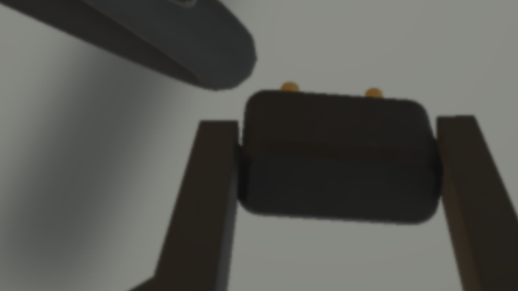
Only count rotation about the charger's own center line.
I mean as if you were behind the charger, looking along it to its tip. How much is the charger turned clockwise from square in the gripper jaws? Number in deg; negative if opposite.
+6

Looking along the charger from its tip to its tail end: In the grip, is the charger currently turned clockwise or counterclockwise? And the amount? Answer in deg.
Counterclockwise, 6 degrees

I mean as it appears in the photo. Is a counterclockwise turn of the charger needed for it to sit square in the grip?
Yes
